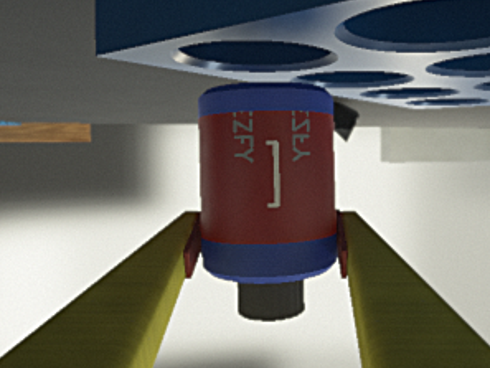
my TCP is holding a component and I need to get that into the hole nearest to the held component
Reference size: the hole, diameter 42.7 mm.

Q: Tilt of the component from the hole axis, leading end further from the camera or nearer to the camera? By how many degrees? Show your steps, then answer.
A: Leading end at [265, 92]
50 mm back along its center line: [270, 268]
If it were straight, that would be at [266, 266]
The difference has a component of 1.9 px nearer to the camera
At about 0.94 px/mm, that's 1.9 / 0.94 = 2.0 mm
Its rear end leans asin(2.0 / 50) = 2° that way, so its leading end points further from the camera
So: 2 deg further
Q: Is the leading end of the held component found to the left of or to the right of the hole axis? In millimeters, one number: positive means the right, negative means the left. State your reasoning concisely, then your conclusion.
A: Leading end at [265, 92], hole at [255, 59]
Gap along the axis ≈ 9.2 mm
Pushed straight in, it lands at [265, 59]
Its miss has a component of 9.9 px to the right
Scale that way ≈ 3.54 px/mm
Offset = 9.9 / 3.54 = 2.8 mm
So: 2.8
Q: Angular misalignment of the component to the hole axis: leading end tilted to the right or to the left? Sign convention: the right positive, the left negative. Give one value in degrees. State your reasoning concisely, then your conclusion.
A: Leading end at [265, 92]
50 mm back along its center line: [270, 268]
If it were straight, that would be at [266, 266]
The difference has a component of 4.2 px to the right
At about 3.51 px/mm, that's 4.2 / 3.51 = 1.2 mm
Its rear end leans asin(1.2 / 50) = 1° that way, so its leading end points to the left
So: -1
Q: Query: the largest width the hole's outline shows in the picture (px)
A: 153
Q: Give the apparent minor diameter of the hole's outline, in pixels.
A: 29
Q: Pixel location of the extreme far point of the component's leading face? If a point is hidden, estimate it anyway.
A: [265, 100]
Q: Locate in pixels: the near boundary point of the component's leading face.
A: [266, 81]
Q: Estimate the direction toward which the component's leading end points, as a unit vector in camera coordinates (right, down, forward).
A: [-0.03, -1.00, 0.01]
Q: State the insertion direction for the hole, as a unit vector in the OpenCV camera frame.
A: [0.00, -1.00, -0.02]
